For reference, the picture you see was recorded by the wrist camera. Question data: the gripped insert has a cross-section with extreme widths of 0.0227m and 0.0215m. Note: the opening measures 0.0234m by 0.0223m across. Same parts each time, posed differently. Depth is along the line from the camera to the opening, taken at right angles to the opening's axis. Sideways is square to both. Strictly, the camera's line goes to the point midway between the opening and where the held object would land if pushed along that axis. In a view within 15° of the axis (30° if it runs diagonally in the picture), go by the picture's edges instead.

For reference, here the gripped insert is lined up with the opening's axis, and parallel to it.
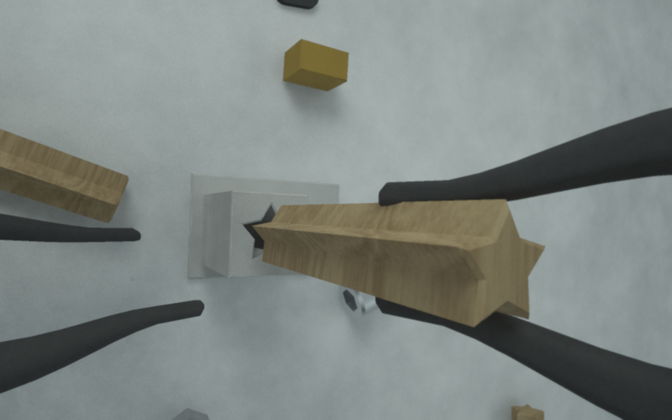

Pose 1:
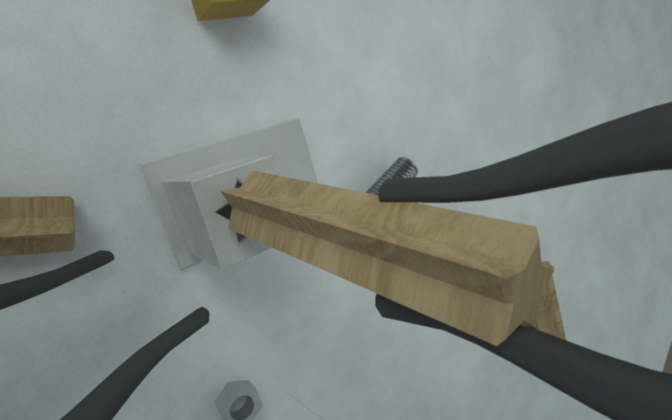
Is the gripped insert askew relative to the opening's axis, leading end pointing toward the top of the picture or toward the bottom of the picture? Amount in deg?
5.7° up
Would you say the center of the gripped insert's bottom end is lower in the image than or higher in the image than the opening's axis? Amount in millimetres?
3 mm higher
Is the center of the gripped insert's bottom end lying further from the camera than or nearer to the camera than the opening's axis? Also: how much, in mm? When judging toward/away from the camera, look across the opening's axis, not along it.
2 mm nearer
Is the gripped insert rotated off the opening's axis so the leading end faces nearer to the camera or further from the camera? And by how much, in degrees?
8.6° nearer
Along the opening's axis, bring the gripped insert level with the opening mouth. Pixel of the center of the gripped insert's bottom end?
(245, 201)
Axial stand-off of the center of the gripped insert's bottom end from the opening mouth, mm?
2 mm

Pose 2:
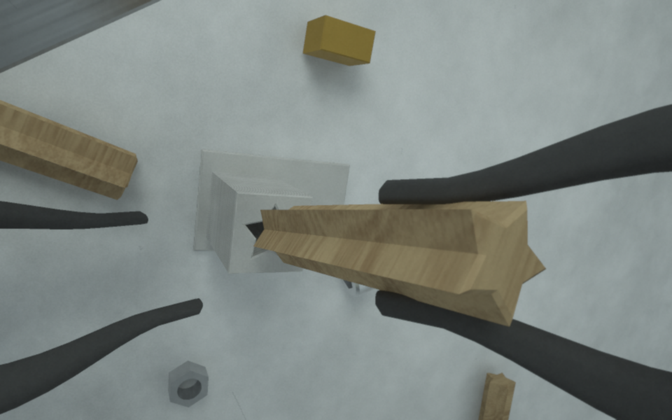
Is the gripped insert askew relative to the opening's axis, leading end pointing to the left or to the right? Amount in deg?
3.8° left
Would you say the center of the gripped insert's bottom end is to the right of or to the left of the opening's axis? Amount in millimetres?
1 mm left
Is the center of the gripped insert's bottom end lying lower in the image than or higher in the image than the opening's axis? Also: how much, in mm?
5 mm higher
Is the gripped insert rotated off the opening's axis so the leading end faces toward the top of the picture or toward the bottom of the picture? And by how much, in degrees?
13.3° down
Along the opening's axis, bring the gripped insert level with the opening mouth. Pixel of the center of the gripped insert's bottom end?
(269, 223)
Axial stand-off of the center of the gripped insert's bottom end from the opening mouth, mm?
13 mm

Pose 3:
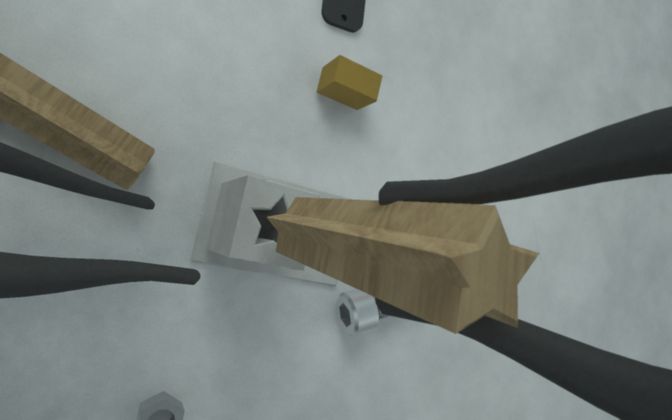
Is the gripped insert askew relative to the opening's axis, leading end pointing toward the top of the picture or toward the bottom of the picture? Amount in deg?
3.1° up
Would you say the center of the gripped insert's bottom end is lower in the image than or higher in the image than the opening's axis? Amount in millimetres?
1 mm lower
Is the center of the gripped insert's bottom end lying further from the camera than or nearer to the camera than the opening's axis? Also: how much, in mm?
3 mm further
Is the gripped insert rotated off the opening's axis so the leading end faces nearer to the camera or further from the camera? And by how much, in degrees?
2.3° further
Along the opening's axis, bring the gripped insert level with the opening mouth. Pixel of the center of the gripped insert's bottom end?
(283, 226)
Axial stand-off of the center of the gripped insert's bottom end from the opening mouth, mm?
12 mm

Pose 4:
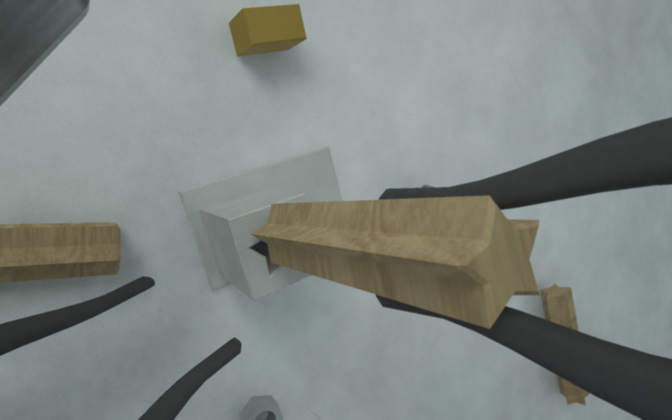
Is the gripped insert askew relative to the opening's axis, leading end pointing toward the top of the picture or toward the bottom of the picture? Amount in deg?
4.2° down
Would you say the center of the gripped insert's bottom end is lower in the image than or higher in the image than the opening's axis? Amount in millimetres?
5 mm higher
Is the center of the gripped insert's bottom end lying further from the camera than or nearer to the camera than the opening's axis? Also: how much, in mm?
4 mm nearer
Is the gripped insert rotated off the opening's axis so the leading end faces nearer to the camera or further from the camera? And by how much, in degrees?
2.3° further
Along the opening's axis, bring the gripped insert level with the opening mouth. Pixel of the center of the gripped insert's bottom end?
(276, 231)
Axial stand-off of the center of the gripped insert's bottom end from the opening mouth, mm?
3 mm

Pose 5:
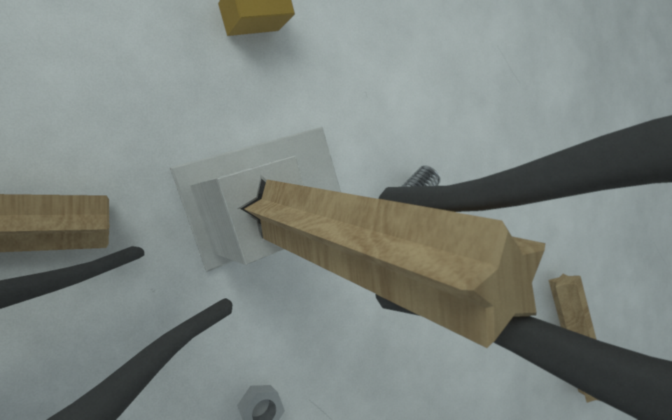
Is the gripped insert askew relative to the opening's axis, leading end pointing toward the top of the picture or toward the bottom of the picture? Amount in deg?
7.4° up
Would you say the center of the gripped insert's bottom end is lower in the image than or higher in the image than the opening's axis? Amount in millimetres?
0 mm
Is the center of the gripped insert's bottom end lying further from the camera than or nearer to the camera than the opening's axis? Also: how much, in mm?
0 mm
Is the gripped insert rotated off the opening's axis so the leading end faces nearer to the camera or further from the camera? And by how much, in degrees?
2.3° nearer
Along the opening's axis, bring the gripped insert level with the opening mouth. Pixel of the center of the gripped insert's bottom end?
(271, 209)
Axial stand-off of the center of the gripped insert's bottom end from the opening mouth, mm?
1 mm

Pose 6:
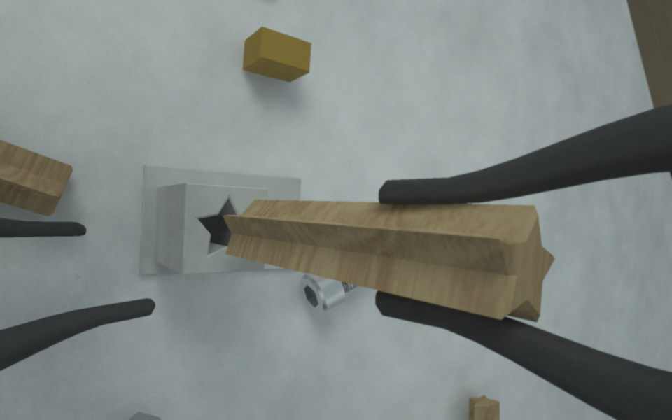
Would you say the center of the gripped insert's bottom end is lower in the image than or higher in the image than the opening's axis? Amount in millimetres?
0 mm
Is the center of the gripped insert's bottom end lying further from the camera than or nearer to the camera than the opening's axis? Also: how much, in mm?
3 mm further
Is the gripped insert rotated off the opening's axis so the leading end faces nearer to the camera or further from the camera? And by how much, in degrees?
6.4° nearer
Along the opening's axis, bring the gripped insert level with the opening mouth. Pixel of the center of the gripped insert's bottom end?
(234, 229)
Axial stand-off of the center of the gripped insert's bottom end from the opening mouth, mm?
12 mm

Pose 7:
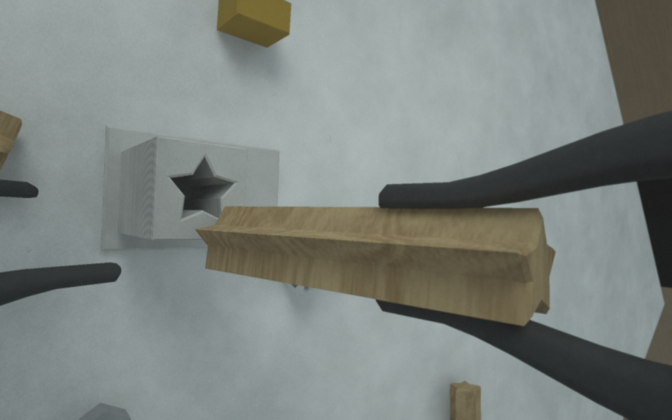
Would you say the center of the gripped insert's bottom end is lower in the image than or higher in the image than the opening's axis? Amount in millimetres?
17 mm lower
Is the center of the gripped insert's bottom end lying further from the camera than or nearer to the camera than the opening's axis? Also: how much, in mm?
6 mm further
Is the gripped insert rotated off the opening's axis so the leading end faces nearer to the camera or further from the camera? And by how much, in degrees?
10.3° nearer
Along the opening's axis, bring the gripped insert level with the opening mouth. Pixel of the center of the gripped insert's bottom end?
(219, 239)
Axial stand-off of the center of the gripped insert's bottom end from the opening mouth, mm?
3 mm
